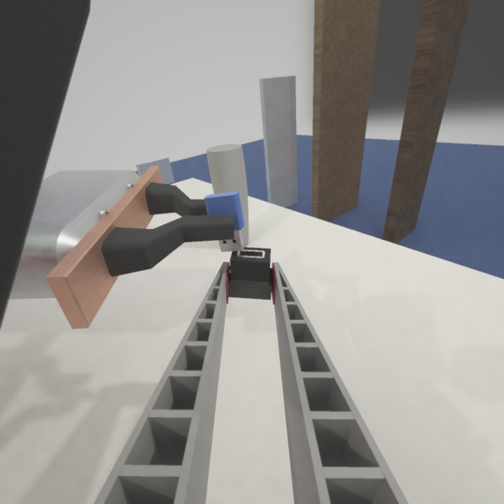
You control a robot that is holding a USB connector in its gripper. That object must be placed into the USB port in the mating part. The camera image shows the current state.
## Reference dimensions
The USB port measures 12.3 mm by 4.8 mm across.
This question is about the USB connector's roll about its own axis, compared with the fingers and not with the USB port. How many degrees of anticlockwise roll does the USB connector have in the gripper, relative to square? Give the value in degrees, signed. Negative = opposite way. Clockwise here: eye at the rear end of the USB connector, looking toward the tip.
-13
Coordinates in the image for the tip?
x=232, y=249
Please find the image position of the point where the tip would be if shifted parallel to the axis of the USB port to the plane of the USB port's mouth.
x=232, y=252
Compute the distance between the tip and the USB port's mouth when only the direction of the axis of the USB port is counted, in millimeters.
2
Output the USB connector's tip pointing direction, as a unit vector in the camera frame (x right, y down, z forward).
[0.16, 0.90, 0.41]
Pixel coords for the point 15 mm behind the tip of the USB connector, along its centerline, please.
x=227, y=223
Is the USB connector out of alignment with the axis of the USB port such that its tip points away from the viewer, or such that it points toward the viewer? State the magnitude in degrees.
9 degrees toward
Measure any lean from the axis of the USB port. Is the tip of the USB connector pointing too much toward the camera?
Yes
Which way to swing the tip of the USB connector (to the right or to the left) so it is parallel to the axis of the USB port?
Left
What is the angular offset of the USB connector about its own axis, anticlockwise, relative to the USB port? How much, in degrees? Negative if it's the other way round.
-5
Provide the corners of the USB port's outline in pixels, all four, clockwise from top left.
x=240, y=250, x=262, y=251, x=262, y=256, x=239, y=255
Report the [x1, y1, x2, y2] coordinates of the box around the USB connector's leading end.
[220, 247, 244, 252]
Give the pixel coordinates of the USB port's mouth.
x=251, y=253
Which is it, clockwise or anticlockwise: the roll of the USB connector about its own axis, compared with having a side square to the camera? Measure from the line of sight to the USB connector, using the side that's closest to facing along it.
Clockwise
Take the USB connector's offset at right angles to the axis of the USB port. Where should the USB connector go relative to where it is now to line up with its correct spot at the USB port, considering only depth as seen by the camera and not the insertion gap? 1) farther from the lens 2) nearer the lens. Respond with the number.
2
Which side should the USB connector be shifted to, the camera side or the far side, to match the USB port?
The camera side, 1 mm.
